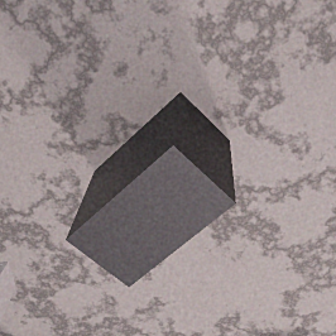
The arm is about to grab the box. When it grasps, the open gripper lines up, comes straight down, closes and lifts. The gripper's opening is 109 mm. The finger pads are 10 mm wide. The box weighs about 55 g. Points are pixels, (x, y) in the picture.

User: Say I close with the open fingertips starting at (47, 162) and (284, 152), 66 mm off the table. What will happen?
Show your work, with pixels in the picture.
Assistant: Way in: clear.
The fingers overlap it by 5 mm from their tips.
They meet a corner or a slope.
That's too steep for friction to hold.
Answer: It slips out as the fingers close.
